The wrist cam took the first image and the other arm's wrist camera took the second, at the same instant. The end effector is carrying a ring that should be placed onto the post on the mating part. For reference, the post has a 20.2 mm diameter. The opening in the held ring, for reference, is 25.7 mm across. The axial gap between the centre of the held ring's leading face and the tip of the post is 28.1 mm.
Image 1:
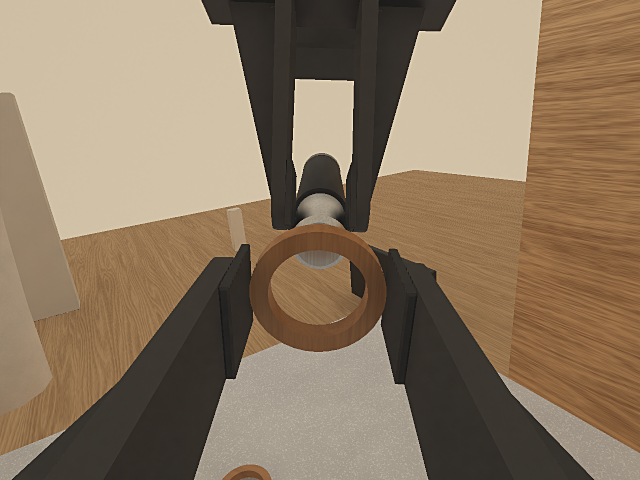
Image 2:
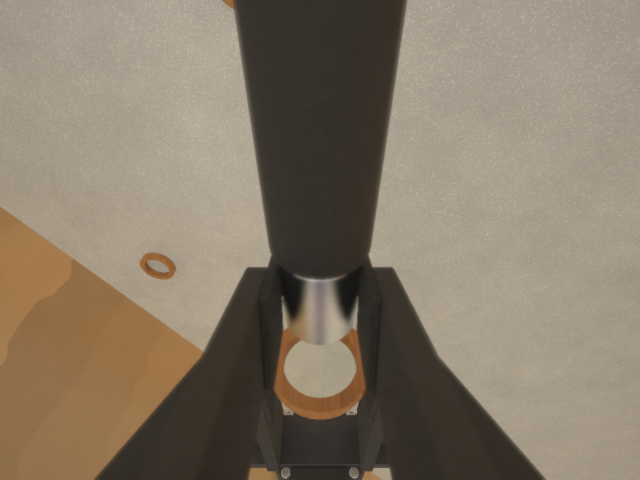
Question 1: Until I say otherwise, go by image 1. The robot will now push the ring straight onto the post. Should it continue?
Yes. It's lined up and straight, so slide it straight on.
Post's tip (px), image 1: [319, 244]
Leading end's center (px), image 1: [318, 284]
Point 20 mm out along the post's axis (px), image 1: [318, 271]
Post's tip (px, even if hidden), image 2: [320, 316]
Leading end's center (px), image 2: [320, 360]
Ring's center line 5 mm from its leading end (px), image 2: [320, 366]
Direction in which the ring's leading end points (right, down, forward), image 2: [0.00, -0.68, -0.73]
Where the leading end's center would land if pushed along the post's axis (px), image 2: [320, 316]
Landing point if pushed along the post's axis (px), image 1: [319, 244]
